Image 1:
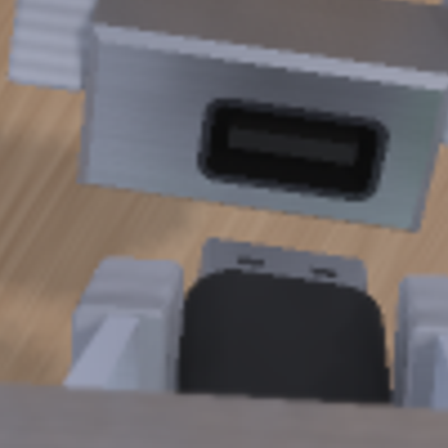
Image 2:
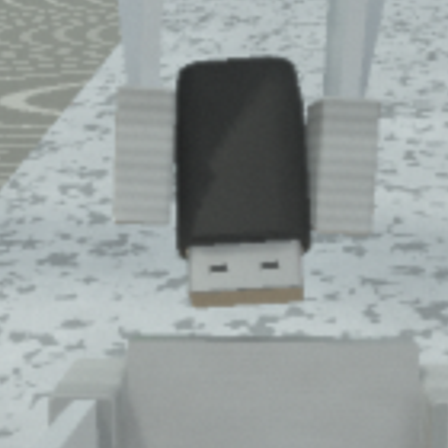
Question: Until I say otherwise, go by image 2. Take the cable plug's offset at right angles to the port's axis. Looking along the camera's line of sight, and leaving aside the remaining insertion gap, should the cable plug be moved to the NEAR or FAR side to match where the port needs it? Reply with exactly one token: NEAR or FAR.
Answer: NEAR
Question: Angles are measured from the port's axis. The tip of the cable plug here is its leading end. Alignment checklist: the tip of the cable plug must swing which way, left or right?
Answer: left
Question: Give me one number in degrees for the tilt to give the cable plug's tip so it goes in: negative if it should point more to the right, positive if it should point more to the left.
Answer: +3.5°
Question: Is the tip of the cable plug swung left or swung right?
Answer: It's swung right.
